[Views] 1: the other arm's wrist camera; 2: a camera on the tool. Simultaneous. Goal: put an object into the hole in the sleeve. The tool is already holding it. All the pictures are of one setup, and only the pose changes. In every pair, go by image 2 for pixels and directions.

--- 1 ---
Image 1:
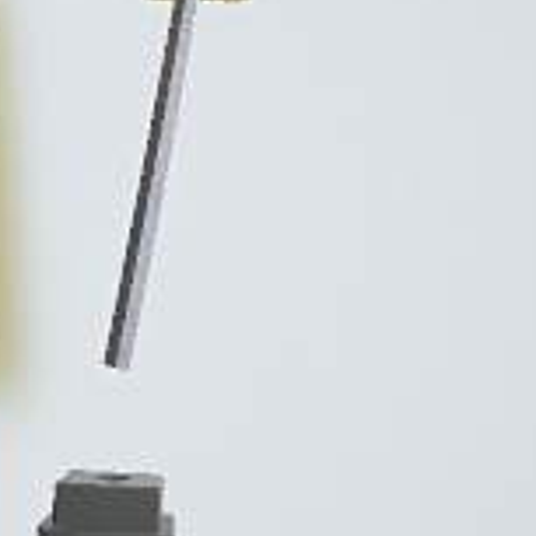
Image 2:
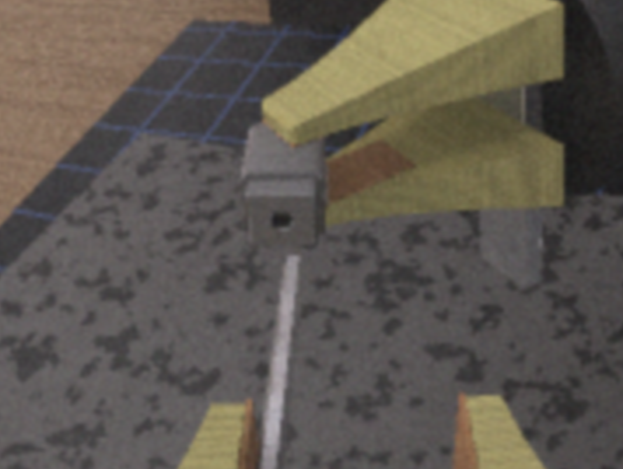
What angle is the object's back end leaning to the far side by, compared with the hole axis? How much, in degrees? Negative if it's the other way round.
-8.6
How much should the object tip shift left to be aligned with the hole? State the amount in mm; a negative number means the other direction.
2.7
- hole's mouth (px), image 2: [281, 221]

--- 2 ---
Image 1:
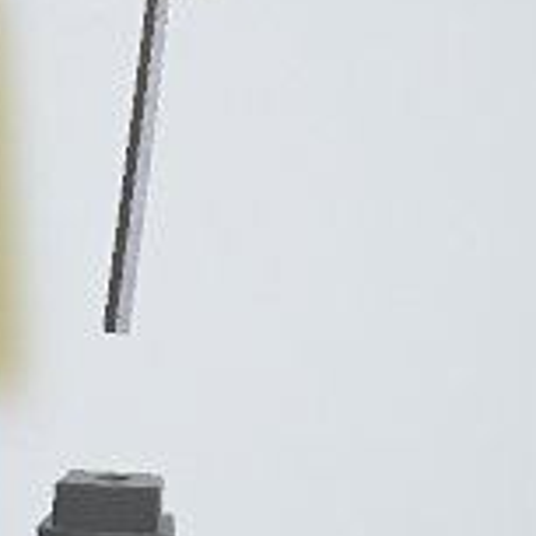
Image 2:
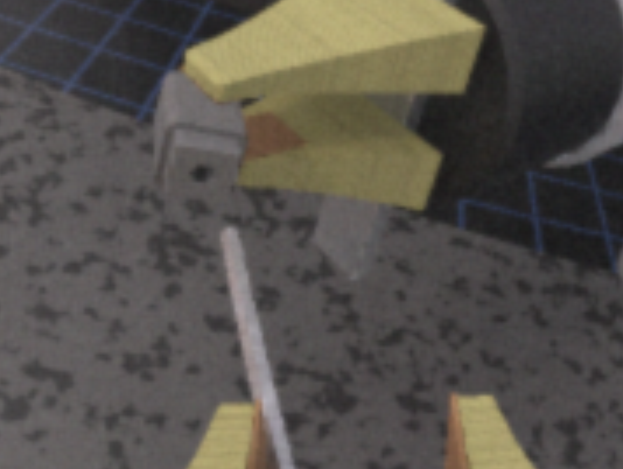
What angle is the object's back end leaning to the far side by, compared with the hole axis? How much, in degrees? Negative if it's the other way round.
-4.9
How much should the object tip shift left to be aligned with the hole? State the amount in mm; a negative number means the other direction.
3.1
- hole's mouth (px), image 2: [202, 175]

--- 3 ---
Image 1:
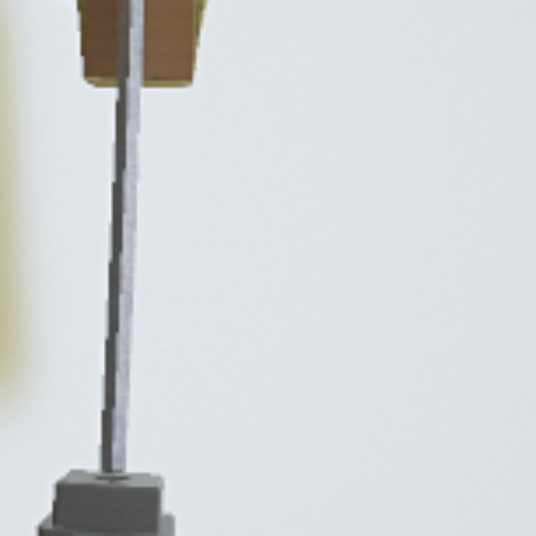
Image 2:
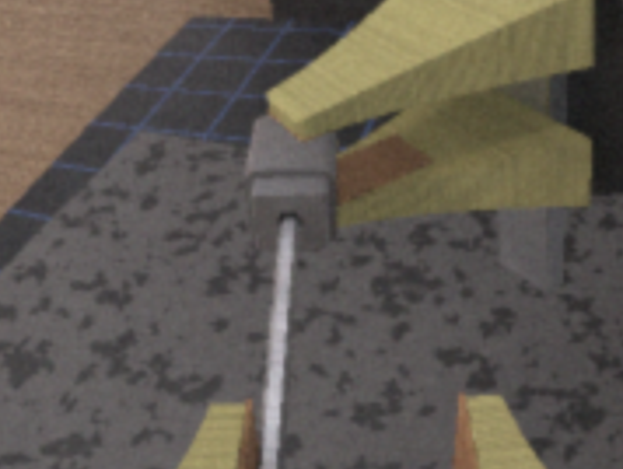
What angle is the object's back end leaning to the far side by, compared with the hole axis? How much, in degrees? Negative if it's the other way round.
0.0
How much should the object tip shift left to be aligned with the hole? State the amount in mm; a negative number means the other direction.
0.0
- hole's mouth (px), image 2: [290, 222]

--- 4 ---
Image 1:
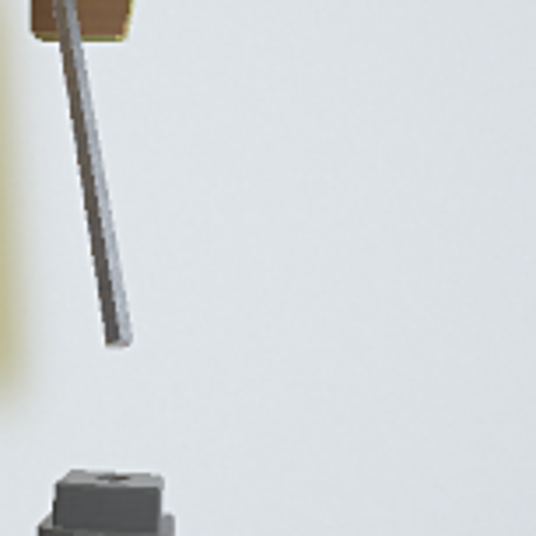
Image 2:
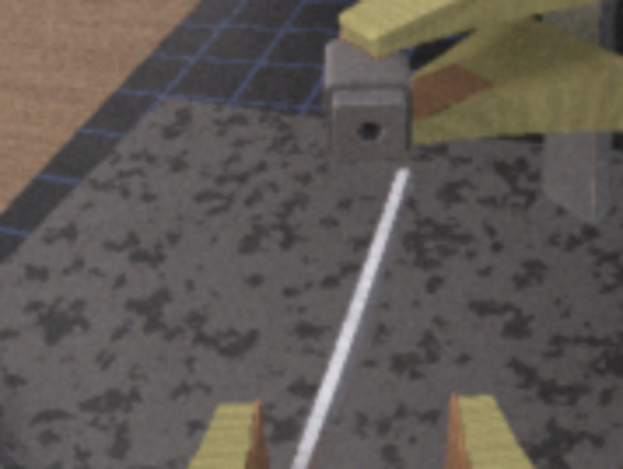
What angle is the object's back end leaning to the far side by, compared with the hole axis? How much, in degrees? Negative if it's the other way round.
11.3
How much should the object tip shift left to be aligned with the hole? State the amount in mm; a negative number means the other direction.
4.6
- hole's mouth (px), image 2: [370, 133]

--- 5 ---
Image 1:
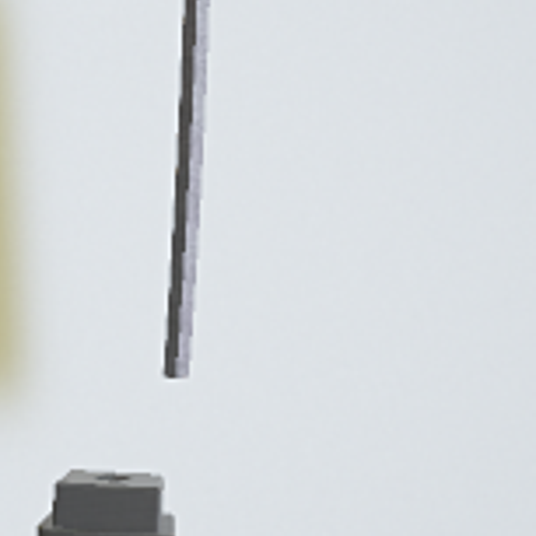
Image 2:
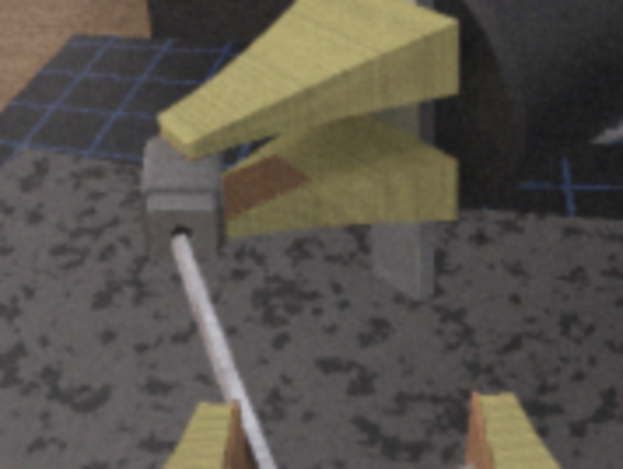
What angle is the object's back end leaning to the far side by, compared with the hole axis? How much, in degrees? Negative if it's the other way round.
-2.8
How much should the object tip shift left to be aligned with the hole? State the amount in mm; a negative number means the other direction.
-0.2
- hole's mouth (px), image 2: [182, 235]

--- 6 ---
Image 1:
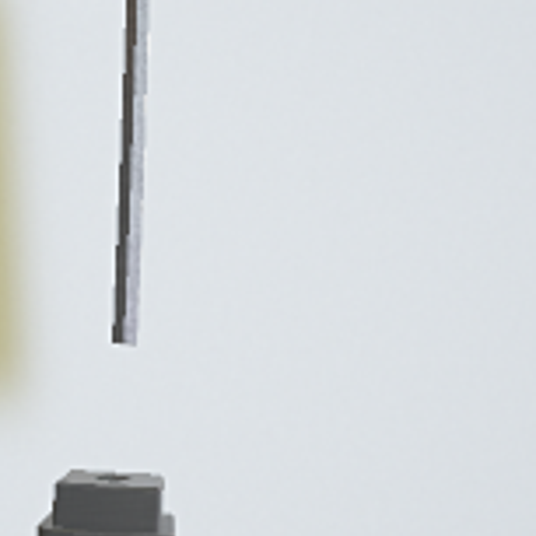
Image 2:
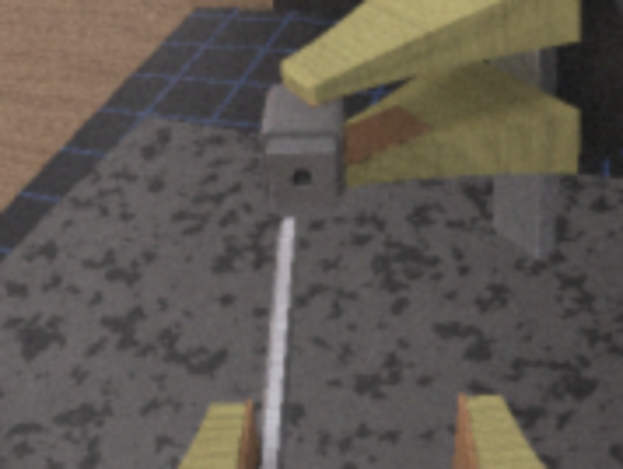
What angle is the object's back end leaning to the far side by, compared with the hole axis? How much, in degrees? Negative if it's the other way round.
0.0
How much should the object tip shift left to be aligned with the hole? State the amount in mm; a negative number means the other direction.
-1.4
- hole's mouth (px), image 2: [302, 179]
